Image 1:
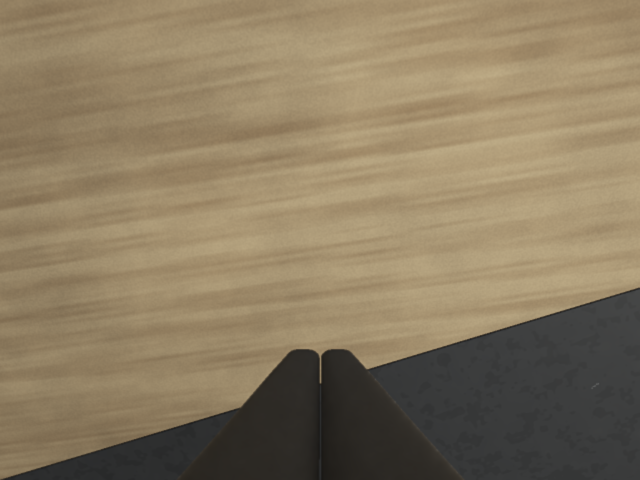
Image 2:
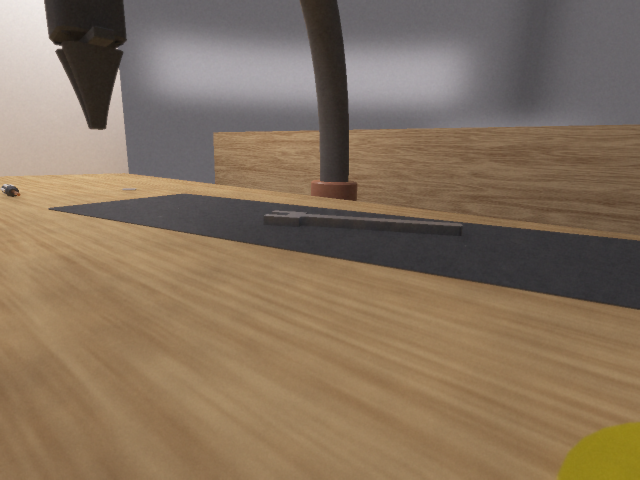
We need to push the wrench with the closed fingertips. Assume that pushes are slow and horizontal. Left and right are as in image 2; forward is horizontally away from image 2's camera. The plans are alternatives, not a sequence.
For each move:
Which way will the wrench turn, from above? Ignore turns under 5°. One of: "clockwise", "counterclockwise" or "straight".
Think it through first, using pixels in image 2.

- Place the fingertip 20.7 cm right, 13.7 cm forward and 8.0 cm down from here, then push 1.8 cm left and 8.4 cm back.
Center of mass: (351, 222)
Path: (364, 216) to (355, 232)
Looking along the push, its line passes 0.9 cm left of the center of mass.
Pushing on the left turns it clockwise.
Answer: clockwise

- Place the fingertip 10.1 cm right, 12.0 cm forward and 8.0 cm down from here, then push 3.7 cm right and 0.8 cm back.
Center of mass: (351, 222)
Path: (266, 216) to (301, 219)
The line of the push goes through the center of mass.
That leaves almost no lever to turn it.
Answer: straight

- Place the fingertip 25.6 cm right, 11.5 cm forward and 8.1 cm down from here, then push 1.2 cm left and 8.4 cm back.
Center of mass: (351, 222)
Path: (413, 222) to (423, 240)
Looking along the push, its line passes 6.4 cm left of the center of mass.
Pushing on the left turns it clockwise.
Answer: clockwise
